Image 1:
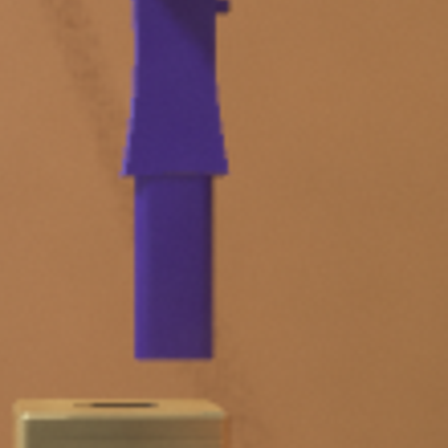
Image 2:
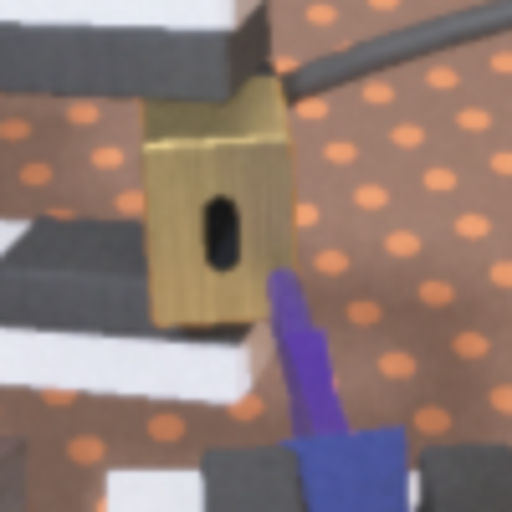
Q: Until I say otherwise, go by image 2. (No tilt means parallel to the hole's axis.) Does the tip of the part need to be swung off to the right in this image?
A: Yes.
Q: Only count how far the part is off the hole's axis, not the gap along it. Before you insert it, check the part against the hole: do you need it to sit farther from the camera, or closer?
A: Closer
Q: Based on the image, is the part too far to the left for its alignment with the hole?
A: No
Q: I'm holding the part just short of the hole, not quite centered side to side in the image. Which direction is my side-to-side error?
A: Rightward.
